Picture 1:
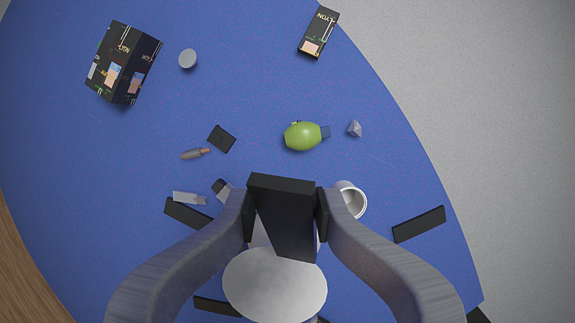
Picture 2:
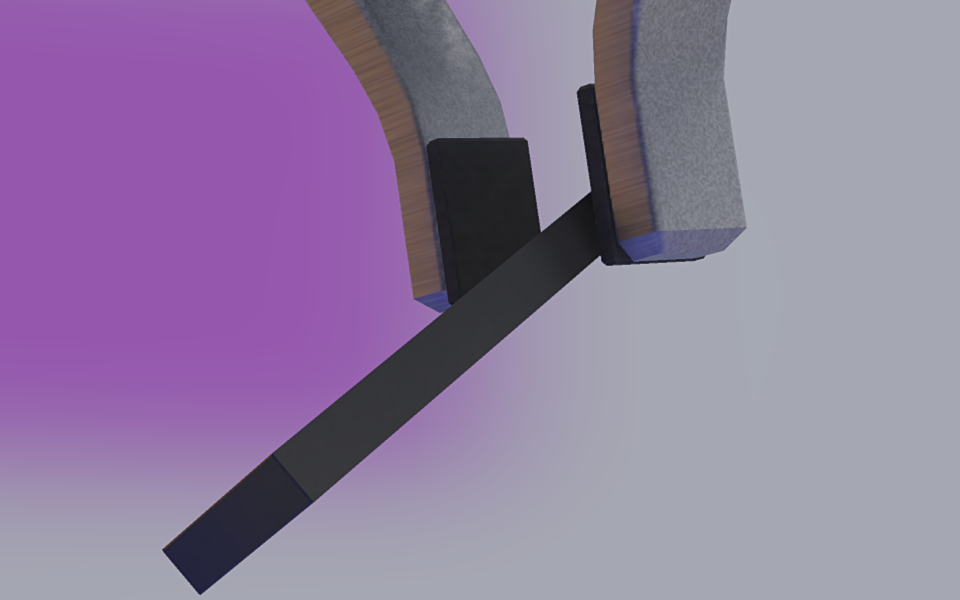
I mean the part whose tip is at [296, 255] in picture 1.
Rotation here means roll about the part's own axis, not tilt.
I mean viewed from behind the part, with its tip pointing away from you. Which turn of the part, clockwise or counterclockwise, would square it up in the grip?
Counterclockwise
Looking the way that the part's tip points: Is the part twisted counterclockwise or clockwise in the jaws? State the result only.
Clockwise
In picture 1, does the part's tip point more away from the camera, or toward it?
Away
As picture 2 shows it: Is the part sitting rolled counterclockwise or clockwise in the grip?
Counterclockwise
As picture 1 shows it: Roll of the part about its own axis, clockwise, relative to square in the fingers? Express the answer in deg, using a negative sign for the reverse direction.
16
